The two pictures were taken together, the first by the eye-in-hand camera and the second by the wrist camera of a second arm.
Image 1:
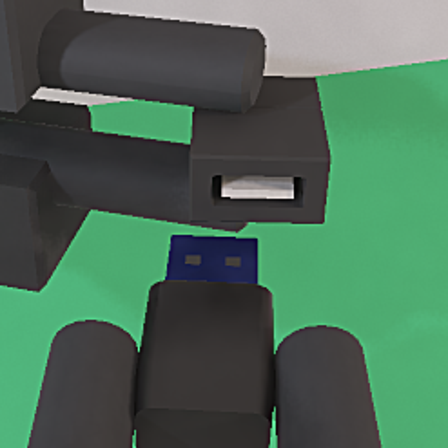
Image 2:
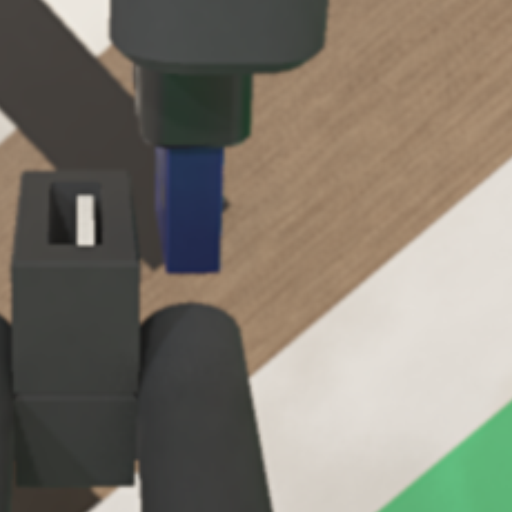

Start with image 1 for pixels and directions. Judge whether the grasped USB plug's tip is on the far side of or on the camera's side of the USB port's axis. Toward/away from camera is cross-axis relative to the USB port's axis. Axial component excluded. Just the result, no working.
Far side
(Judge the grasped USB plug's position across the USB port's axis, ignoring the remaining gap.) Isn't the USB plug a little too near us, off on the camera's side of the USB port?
No
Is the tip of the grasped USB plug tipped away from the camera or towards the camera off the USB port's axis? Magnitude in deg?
Away, 1°
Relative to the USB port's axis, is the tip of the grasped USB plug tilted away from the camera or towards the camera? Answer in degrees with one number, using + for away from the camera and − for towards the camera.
1
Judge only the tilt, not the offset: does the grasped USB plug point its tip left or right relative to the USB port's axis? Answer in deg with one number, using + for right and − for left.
1
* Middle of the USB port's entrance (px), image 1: (258, 191)
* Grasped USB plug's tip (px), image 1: (214, 248)
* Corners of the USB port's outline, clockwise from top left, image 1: (211, 175), (306, 177), (304, 208), (211, 205)
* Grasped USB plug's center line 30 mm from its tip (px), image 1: (203, 416)
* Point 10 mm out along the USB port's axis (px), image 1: (260, 238)
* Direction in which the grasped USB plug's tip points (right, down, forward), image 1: [0.06, -0.51, 0.86]
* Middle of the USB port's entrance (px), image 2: (75, 211)
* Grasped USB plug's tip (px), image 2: (186, 238)
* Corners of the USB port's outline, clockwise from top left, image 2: (49, 181), (101, 181), (104, 245), (46, 245)
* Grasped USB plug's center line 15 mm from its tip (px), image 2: (189, 76)
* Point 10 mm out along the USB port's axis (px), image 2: (75, 109)
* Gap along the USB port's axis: 0.3 mm
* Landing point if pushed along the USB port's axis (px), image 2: (186, 242)
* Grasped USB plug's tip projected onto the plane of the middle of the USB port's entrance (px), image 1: (214, 246)
